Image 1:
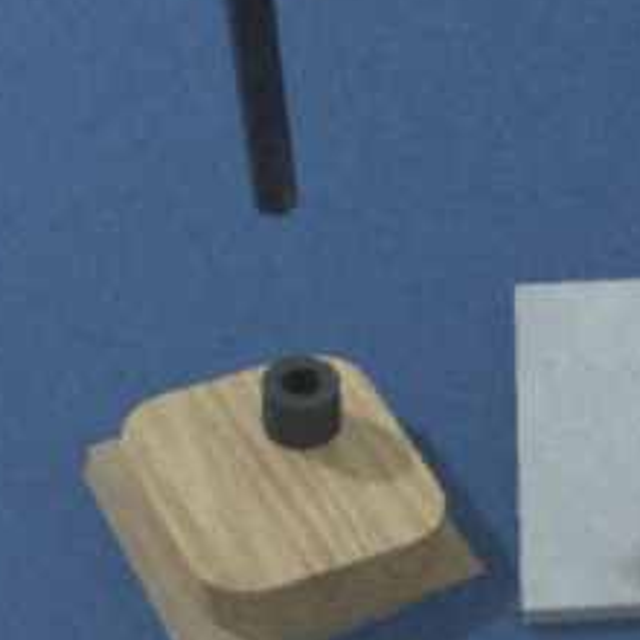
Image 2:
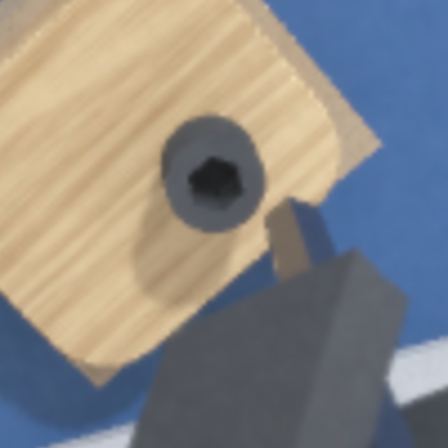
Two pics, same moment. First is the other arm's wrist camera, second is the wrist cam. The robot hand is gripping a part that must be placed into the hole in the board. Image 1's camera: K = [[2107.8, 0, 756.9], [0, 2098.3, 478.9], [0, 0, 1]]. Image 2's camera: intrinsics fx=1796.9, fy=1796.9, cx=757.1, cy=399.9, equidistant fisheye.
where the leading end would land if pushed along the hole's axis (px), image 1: (281, 355)
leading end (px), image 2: (293, 225)
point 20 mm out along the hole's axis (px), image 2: (236, 246)
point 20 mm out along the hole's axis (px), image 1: (298, 272)
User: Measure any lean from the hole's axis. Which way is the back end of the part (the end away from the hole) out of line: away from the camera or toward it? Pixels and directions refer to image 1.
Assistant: Toward it
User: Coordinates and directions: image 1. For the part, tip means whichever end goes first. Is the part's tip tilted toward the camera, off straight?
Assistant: No.
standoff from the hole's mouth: 27.0 mm
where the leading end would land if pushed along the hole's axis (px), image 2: (258, 144)
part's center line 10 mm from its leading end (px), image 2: (303, 255)
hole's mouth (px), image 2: (216, 184)
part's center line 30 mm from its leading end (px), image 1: (251, 17)
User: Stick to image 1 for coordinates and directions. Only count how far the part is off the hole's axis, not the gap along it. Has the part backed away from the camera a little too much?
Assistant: Yes
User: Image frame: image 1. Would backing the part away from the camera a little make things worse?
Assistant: Yes
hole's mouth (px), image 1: (301, 382)
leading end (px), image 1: (276, 205)
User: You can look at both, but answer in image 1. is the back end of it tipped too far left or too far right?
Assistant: left
